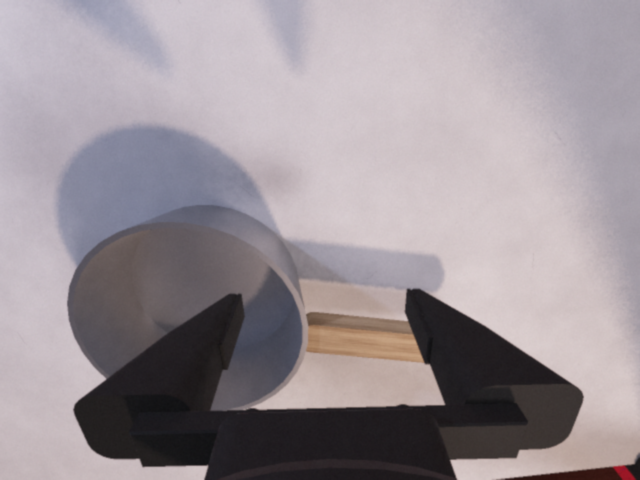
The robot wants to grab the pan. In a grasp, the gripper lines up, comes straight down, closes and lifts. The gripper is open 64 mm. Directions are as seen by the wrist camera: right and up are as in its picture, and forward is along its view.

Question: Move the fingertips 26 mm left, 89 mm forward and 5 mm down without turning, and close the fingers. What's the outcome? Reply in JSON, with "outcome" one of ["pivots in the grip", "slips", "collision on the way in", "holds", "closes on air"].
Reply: {"outcome": "pivots in the grip"}

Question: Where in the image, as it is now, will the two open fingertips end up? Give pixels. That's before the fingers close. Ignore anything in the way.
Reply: (234, 286) and (331, 283)

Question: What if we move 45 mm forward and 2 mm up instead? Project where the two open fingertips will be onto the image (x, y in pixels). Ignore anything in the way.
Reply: (262, 284) and (384, 281)

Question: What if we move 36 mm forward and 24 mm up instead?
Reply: (259, 243) and (387, 239)
